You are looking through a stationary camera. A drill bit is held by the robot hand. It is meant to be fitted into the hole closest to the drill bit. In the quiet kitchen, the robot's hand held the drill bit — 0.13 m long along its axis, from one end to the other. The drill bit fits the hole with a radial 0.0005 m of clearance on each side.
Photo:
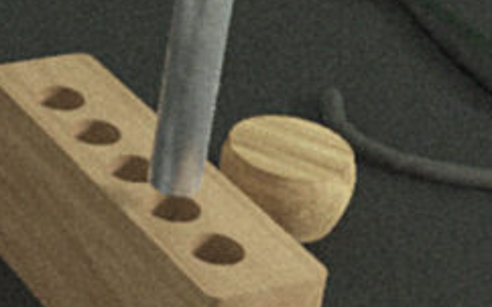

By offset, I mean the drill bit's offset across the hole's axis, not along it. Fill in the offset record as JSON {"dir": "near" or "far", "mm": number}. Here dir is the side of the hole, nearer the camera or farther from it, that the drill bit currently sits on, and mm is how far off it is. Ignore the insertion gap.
{"dir": "near", "mm": 2}
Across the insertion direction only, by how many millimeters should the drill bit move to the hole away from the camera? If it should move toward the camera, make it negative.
+2 mm
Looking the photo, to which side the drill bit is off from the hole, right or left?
Left
